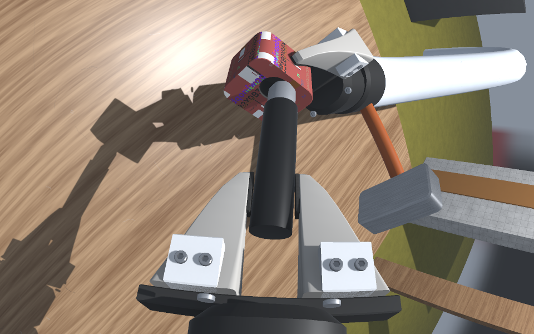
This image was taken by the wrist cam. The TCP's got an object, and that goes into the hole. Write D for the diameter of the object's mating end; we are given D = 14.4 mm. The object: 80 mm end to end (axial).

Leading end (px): (282, 87)
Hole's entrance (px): (274, 88)
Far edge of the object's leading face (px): (281, 94)
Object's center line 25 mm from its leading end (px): (279, 123)
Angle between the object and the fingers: 9 deg
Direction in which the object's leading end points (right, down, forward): [0.09, -0.85, 0.52]
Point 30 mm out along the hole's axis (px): (271, 129)
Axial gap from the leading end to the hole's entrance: 1 mm
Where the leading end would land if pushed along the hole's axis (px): (282, 86)

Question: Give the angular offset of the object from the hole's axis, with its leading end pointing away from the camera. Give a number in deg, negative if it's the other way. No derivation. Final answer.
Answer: -4

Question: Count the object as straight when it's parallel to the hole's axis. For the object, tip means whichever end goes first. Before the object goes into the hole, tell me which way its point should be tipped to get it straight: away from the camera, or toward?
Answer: Away

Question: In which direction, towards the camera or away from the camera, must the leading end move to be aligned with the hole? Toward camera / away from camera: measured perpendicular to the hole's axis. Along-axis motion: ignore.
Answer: Away

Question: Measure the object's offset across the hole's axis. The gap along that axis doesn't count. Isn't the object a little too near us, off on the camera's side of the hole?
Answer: Yes
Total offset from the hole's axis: 5 mm
